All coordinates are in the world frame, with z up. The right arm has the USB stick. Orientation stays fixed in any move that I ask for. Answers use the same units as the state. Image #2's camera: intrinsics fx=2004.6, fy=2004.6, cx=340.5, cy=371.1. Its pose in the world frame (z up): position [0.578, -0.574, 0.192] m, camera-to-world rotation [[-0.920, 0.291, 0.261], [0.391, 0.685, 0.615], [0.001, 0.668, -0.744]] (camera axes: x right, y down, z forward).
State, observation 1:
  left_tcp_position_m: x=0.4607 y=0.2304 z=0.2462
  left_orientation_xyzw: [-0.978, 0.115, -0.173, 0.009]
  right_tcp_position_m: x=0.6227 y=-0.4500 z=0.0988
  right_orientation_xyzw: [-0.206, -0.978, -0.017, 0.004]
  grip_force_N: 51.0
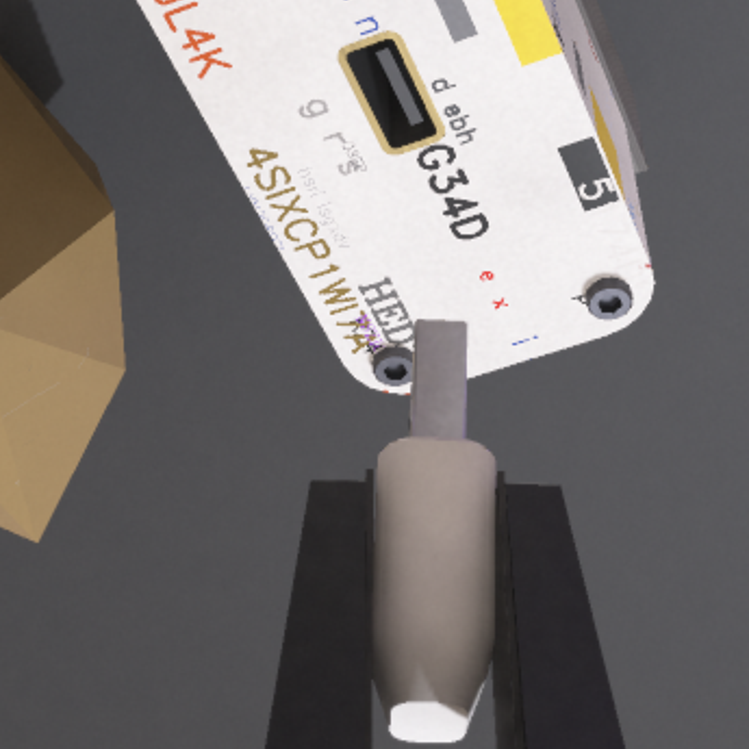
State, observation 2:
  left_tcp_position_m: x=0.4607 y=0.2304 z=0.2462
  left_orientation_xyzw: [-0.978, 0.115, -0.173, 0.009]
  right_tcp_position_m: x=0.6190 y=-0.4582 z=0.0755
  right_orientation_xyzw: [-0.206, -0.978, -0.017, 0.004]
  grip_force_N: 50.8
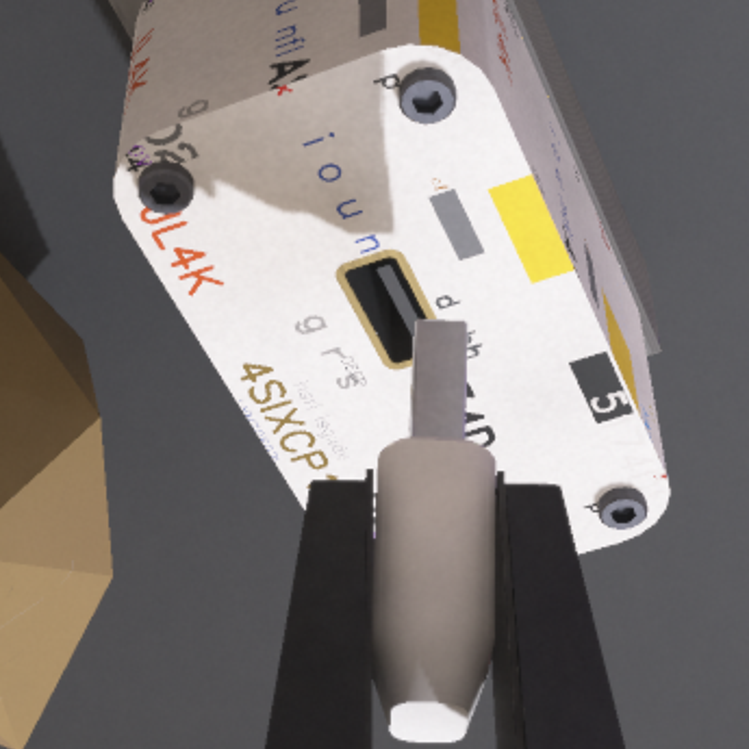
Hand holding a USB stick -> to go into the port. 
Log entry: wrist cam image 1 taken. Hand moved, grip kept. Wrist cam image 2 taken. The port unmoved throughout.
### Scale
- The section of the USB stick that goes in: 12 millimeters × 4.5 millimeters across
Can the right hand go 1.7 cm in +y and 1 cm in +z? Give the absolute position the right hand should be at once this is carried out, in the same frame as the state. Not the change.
x=0.6190 y=-0.4412 z=0.0855
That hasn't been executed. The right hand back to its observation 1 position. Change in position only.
x=0.0037 y=0.0082 z=0.0233
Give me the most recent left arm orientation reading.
[-0.978, 0.115, -0.173, 0.009]
